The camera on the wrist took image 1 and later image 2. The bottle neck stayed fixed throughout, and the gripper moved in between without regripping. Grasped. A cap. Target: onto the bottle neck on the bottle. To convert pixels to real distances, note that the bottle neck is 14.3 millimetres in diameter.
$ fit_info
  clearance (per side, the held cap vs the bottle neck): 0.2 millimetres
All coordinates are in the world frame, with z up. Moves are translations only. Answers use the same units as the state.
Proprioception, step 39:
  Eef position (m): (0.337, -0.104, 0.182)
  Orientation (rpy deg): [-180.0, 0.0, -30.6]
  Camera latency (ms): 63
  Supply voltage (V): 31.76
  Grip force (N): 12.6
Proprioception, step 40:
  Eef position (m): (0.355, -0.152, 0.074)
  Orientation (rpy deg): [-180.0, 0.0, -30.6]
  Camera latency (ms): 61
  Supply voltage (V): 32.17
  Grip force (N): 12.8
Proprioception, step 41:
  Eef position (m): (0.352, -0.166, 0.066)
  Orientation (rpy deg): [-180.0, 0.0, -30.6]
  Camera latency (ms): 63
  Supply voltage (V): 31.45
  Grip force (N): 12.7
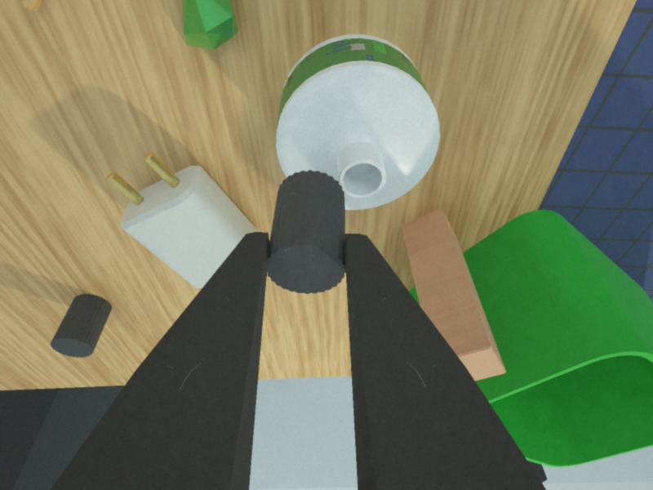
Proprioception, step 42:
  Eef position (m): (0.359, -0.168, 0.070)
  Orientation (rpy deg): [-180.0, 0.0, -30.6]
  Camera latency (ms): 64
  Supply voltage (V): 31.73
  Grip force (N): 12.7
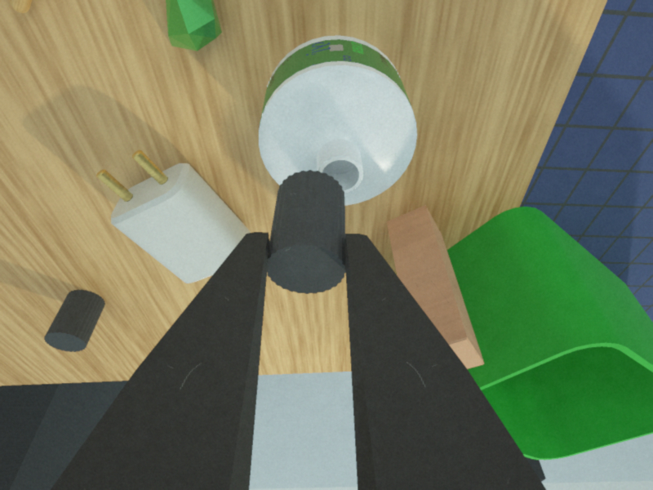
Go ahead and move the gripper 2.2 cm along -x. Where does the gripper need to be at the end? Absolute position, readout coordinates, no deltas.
(0.337, -0.168, 0.070)
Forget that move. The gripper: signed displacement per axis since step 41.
(0.007, -0.002, 0.004)
